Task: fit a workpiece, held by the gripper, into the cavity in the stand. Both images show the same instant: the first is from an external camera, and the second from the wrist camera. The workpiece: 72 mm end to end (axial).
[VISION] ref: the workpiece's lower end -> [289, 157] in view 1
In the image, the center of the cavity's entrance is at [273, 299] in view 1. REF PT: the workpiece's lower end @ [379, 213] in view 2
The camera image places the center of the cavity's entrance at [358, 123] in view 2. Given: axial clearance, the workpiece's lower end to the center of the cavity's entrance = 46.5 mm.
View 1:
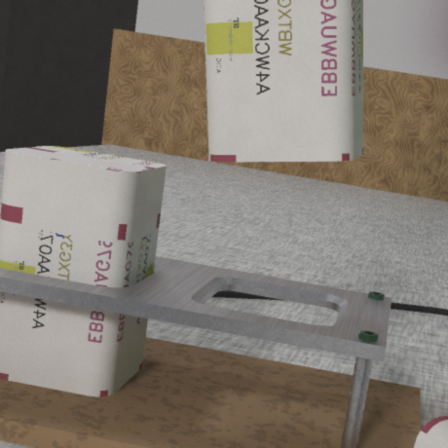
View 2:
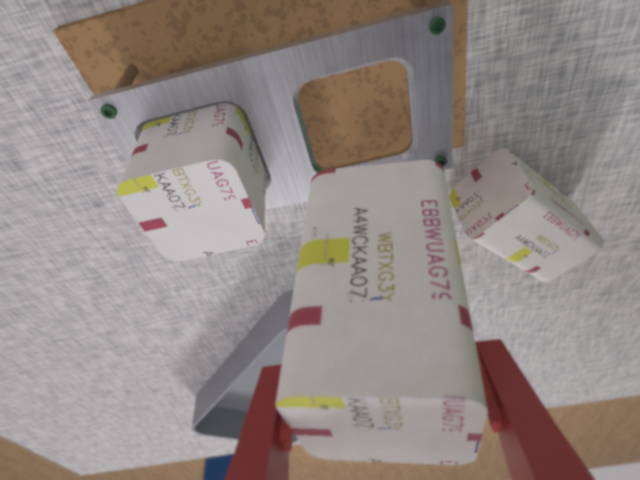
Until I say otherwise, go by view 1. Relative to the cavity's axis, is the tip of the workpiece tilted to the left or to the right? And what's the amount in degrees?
10° right

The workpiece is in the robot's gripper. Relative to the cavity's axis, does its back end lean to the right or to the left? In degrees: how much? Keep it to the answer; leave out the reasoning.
10° left

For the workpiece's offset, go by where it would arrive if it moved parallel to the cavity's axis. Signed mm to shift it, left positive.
-1.6 mm

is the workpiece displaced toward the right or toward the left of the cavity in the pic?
toward the left

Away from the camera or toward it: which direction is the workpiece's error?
Toward the camera.

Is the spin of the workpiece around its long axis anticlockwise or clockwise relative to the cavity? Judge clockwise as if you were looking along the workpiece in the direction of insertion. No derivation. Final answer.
Clockwise

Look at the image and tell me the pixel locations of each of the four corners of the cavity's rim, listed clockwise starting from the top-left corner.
[193, 301], [222, 276], [343, 297], [332, 326]

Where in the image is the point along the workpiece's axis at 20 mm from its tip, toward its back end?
[288, 90]

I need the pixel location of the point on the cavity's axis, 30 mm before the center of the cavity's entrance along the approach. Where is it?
[286, 208]

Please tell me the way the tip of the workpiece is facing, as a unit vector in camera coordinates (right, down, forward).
[0.02, 0.98, 0.20]

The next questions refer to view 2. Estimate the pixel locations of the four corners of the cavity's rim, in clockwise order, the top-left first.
[294, 87], [407, 58], [414, 154], [319, 176]

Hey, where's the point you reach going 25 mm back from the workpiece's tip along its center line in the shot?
[380, 271]

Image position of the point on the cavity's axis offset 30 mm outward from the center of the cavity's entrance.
[370, 166]

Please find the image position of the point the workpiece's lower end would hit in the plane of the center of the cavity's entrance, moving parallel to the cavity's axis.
[360, 140]

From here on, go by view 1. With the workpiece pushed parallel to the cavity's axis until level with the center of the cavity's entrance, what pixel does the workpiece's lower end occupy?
[267, 304]

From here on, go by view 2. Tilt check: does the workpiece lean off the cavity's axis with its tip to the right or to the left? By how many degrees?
10° right

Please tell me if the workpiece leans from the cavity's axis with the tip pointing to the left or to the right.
Right
